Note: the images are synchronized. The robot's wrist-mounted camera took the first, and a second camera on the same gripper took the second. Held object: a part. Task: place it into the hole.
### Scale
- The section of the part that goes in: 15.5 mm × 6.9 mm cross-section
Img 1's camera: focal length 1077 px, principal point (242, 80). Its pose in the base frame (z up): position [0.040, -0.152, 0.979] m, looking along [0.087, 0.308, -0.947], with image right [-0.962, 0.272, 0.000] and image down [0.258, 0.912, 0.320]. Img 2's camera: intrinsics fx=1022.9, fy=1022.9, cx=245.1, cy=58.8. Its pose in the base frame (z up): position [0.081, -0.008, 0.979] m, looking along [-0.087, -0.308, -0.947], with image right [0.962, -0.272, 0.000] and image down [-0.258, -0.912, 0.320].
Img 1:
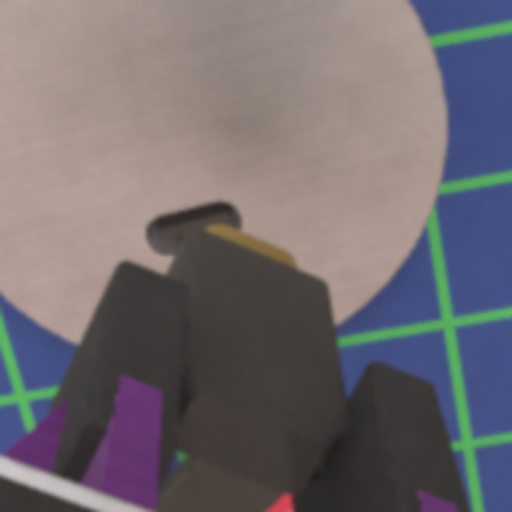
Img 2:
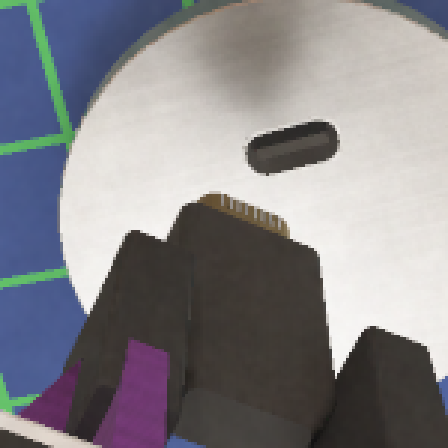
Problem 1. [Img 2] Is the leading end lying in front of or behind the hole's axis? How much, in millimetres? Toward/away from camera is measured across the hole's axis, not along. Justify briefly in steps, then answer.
Img 2: leading end at (241, 221), hole at (292, 148)
Img 1: leading end at (246, 256), hole at (193, 228)
Let g be the gap along the axis, d the offset away from img 2's camera, and s the offset to the right in img 2
s ≈ -8.9 mm
In img 2 it looks 10.4 mm out along the axis: 0.4 g + 0.91 d + 0.06 s = 10.4
In img 1 it looks 3.4 mm out along the axis: 0.45 g - 0.88 d + 0.13 s = 3.4
Solving: g = 18.1 mm, d = 4.1 mm
Final answer: behind, 4.1 mm

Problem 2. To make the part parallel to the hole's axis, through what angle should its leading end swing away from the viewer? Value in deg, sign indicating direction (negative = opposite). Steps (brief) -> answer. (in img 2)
If it were straight, the part would be seen about 28° from end-on
It's seen about 30° from end-on
Its rear end leans 30 - 28 = 2° away from the viewer, so its leading end points toward the viewer
Final answer: 2

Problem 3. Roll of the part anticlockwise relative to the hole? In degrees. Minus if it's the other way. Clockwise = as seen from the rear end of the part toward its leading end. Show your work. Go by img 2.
Across its leading end, its midline runs from (195, 203) to (286, 239)
Matched to the hole, that would run from (193, 233) to (289, 209)
So it's rolled about 40° clockwise
Final answer: -40

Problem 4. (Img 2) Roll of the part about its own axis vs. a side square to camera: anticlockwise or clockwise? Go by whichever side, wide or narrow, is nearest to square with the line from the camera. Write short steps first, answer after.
Across its leading end, its midline runs from (195, 203) to (286, 239)
Square to the camera, that would run from (191, 221) to (291, 221)
So it's rolled about 24° clockwise
Final answer: clockwise
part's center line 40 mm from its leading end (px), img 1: (247, 413)
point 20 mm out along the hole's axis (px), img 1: (188, 290)
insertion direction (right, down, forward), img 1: [0.00, -0.32, 0.95]
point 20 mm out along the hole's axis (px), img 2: (298, 201)
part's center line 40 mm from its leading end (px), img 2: (240, 394)
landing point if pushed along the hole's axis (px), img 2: (241, 172)
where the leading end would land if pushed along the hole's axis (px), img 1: (246, 204)

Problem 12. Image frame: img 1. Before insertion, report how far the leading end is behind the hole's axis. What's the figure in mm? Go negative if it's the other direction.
-4.8

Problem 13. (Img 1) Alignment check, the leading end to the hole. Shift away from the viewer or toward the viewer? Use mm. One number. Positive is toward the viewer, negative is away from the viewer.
-4.8
